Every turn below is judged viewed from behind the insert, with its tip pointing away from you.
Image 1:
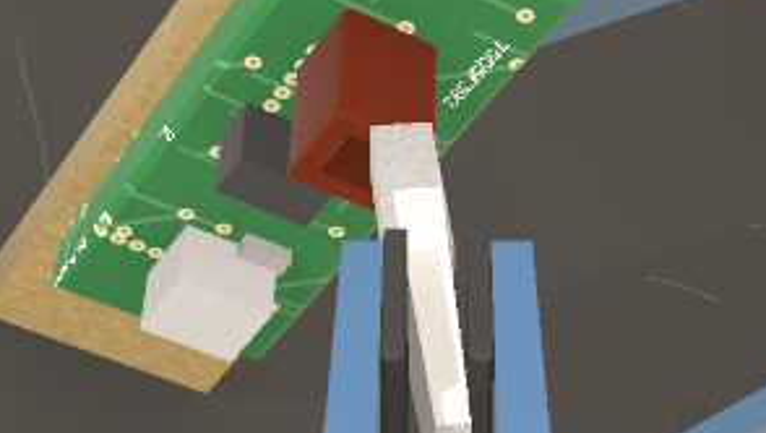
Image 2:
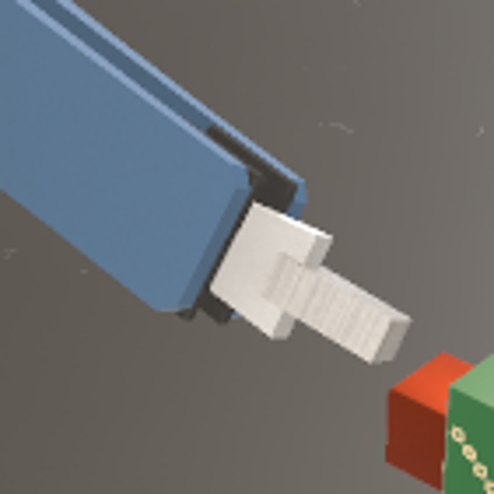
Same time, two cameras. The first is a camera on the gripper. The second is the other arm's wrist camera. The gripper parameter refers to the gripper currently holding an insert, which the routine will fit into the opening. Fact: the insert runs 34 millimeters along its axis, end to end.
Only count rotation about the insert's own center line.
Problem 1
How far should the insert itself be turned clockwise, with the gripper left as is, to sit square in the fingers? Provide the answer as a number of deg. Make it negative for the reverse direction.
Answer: 0

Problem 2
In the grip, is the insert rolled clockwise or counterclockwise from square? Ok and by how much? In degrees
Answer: 0 degrees

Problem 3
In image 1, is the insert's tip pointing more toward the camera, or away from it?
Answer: away
